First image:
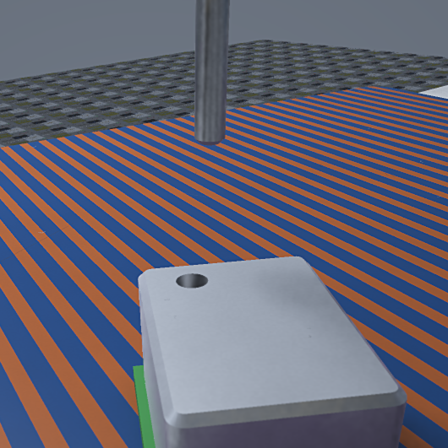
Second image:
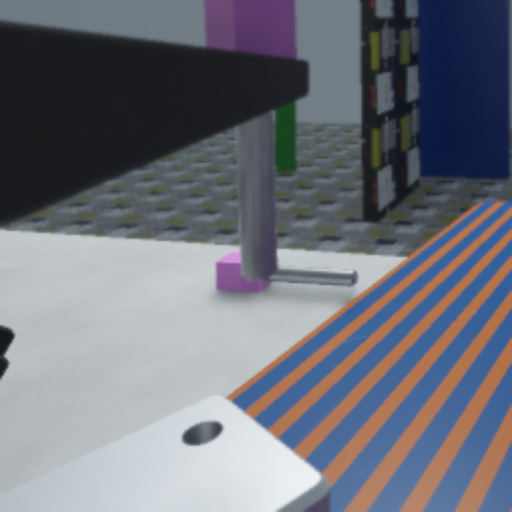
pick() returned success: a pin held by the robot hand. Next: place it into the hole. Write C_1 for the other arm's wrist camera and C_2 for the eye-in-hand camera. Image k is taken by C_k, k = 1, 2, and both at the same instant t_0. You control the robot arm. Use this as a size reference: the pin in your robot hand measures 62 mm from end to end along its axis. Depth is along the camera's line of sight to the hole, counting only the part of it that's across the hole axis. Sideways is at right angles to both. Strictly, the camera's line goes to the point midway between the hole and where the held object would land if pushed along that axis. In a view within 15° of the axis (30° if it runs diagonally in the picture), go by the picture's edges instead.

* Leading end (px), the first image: [209, 142]
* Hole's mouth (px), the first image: [192, 280]
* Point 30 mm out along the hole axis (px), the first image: [189, 151]
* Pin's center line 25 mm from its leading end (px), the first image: [212, 19]
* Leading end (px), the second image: [259, 276]
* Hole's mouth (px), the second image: [202, 432]
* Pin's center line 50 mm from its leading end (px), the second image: [250, 20]
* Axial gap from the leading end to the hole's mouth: 29 mm
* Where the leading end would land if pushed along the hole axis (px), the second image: [262, 422]
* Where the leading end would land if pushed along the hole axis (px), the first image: [209, 261]
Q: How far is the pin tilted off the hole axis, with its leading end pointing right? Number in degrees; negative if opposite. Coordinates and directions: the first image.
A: -1
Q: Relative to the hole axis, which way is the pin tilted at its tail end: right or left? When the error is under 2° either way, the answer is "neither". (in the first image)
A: neither
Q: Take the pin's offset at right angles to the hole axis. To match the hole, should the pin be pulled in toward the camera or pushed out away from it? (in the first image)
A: Pulled in
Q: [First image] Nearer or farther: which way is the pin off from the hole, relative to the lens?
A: Farther
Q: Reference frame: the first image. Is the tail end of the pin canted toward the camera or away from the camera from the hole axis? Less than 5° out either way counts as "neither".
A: neither
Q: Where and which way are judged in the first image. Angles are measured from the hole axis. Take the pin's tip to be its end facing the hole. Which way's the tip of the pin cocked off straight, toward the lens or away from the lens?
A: Away
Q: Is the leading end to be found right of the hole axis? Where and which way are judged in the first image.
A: Yes
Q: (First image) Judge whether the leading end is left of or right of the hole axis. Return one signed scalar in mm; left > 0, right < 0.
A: -4
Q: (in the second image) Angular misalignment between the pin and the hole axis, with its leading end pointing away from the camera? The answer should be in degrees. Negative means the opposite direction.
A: 2
